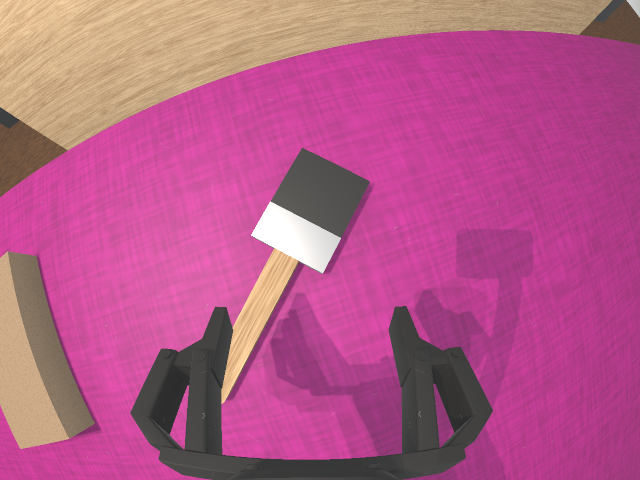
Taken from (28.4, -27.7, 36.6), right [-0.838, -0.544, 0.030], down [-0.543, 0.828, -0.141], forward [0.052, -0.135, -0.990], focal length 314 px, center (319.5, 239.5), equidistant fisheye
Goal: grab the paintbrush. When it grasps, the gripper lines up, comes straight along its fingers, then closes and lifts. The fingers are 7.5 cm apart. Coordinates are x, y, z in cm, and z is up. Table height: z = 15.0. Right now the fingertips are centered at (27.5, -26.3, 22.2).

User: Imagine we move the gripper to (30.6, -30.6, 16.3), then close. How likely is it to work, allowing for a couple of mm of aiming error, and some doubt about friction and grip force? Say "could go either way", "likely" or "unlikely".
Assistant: could go either way
